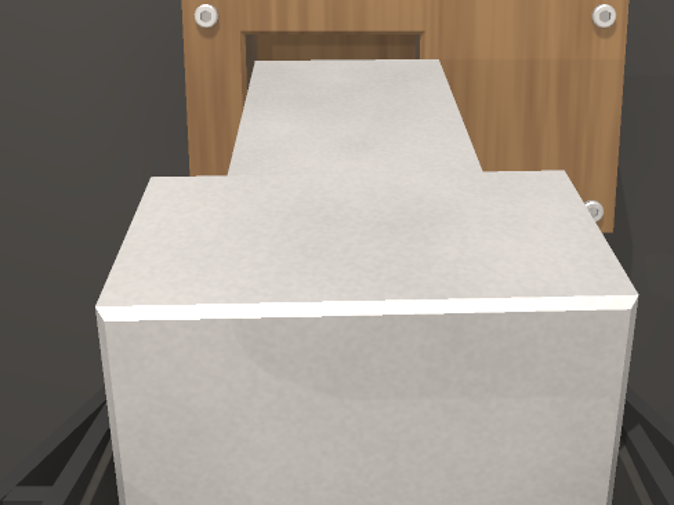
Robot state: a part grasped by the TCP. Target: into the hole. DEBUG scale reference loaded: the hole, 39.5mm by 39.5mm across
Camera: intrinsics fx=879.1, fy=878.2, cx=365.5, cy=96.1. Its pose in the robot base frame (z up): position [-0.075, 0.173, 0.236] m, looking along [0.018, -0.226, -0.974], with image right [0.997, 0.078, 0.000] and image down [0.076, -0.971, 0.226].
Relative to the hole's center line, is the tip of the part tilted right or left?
Left

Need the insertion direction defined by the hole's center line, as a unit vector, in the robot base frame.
[0.00, 0.00, -1.00]

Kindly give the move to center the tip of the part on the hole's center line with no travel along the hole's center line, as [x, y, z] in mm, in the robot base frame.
[-3.7, 2.1, 0.0]

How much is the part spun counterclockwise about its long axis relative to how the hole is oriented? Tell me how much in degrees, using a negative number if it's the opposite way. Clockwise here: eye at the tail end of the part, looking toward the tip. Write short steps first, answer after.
Across its tip, its midline runs from [258, 145] to [435, 142]
Matched to the hole, that would run from [258, 145] to [435, 142]
So it's rolled about 0°
Answer: 0

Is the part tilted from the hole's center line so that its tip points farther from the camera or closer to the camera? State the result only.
Closer

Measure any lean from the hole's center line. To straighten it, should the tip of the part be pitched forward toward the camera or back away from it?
The tip should be pitched back away from the camera.

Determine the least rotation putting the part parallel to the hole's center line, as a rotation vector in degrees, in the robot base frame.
[-7, -3, 0]

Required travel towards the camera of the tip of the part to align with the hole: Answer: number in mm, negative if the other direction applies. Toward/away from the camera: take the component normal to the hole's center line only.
2.0

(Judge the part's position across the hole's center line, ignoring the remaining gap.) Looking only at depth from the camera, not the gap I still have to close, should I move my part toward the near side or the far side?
Toward the near side.
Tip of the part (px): [347, 144]
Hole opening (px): [333, 120]
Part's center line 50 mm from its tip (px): [354, 265]
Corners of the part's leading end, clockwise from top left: [255, 60], [438, 59], [433, 221], [262, 224]
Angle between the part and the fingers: 8 degrees
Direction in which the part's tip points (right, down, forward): [-0.04, -0.35, 0.94]

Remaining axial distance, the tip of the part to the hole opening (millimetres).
Unclear when looking along the axis: roughly 0 to 21 mm. A side view would settle it.
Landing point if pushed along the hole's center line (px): [348, 130]
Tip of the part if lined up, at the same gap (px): [331, 133]
